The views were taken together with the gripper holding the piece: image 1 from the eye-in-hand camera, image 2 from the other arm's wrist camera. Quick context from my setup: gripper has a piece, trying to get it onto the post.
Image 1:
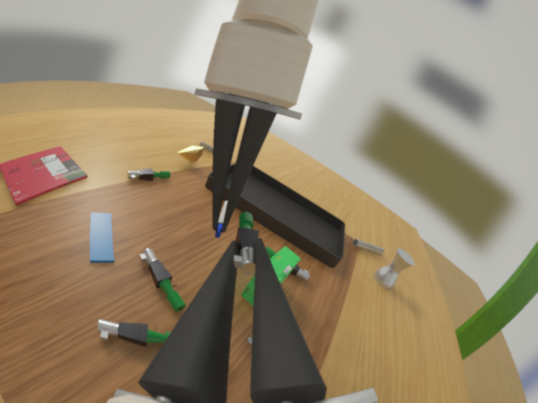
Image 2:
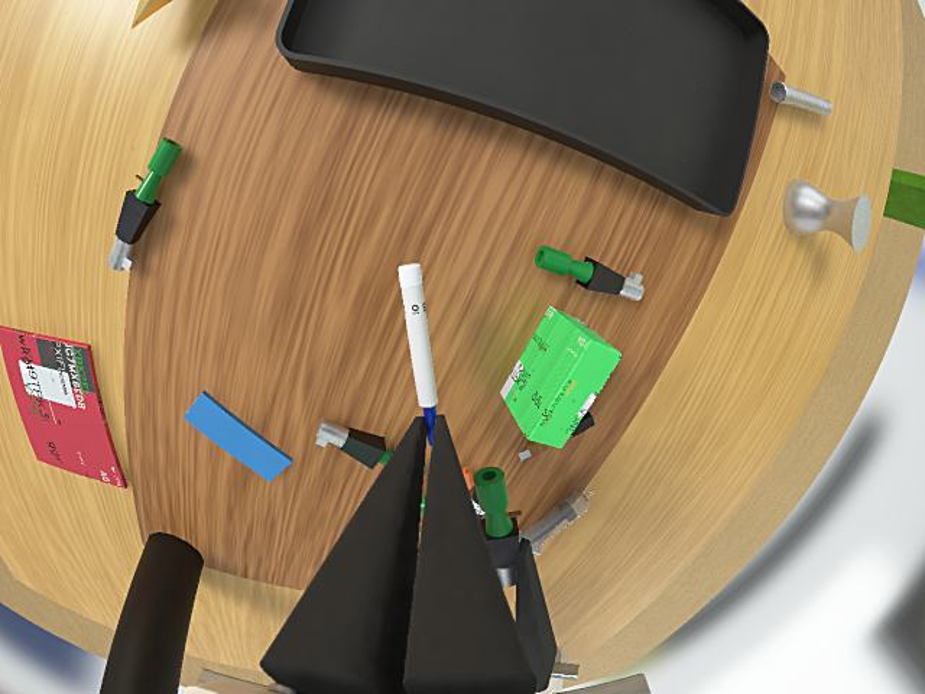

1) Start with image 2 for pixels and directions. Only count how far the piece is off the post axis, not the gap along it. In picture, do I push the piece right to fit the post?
No
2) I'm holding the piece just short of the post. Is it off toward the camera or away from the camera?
It's off toward the camera.
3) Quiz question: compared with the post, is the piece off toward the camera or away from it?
Toward it
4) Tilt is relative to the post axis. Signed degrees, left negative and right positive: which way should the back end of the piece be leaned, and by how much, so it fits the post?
-5°
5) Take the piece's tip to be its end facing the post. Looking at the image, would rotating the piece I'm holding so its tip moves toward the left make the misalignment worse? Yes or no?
Yes
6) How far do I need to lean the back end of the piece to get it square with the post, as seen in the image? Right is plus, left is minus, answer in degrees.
-5°
